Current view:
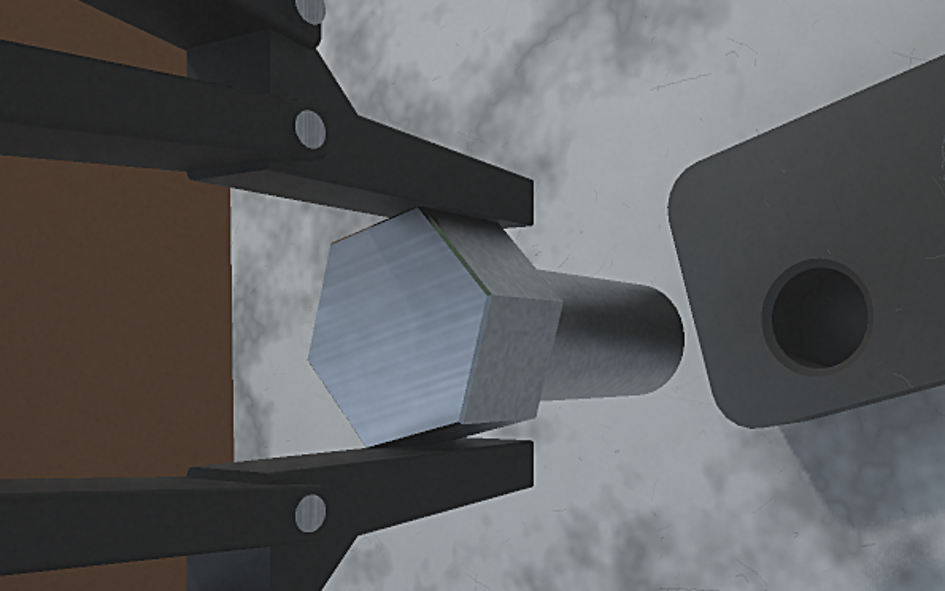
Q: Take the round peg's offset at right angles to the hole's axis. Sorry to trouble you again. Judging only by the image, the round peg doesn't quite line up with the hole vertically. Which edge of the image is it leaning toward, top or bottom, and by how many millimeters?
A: Bottom, 8 mm

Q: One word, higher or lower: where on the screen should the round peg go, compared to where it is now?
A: higher

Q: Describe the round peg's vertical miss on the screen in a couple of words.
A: Too far down

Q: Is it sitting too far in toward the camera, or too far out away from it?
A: Too far out away from it

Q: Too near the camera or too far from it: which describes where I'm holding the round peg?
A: Too far from it.
